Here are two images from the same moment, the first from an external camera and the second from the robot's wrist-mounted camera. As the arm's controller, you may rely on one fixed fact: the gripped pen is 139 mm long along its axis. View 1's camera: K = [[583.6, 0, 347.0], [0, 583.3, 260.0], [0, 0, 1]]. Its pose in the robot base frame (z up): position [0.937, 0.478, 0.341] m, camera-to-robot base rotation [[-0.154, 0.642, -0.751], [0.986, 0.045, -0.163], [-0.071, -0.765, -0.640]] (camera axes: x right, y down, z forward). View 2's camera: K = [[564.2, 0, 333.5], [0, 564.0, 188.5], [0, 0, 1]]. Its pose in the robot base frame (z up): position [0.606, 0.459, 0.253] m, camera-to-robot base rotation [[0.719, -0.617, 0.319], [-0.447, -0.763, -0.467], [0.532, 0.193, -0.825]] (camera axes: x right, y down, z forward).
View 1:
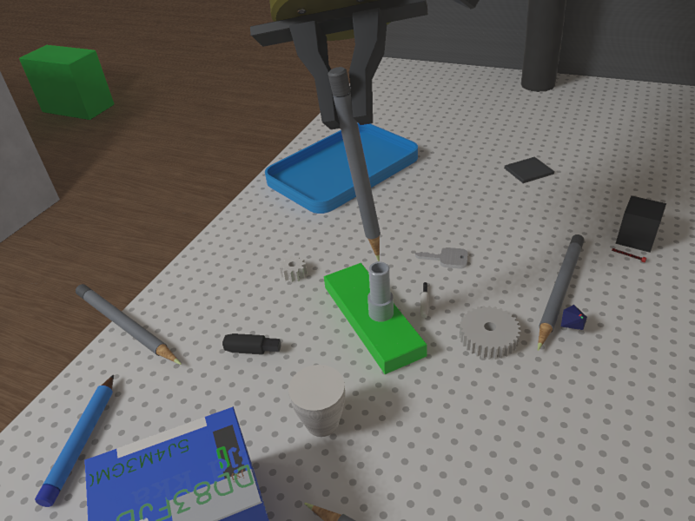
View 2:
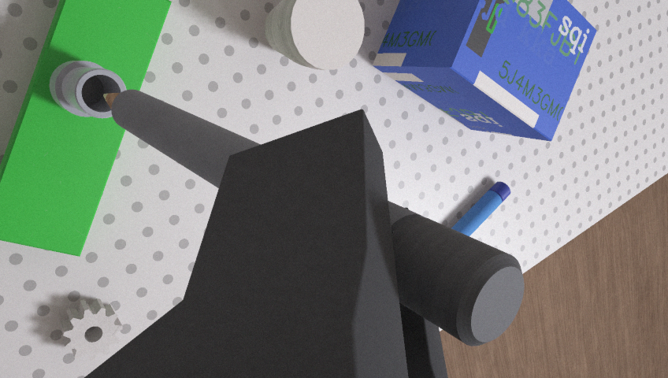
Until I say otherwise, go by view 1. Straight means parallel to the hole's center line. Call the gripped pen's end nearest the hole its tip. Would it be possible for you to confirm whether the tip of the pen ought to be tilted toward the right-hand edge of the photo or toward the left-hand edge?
It ought to be tilted toward the left-hand edge.
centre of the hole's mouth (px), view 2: (101, 93)
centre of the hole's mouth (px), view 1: (379, 268)
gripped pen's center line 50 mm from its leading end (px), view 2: (170, 130)
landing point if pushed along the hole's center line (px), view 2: (100, 94)
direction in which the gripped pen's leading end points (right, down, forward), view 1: [0.20, 0.75, 0.63]
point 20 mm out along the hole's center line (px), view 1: (377, 246)
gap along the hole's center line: 6.4 mm
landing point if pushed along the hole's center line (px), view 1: (379, 267)
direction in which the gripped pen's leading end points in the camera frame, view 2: [-0.60, -0.28, 0.75]
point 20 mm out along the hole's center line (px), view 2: (115, 97)
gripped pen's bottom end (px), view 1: (378, 260)
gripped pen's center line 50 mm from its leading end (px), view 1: (365, 202)
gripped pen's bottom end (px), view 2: (105, 95)
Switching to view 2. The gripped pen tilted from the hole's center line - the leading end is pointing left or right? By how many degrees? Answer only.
left, 5°
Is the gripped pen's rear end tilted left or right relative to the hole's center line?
right
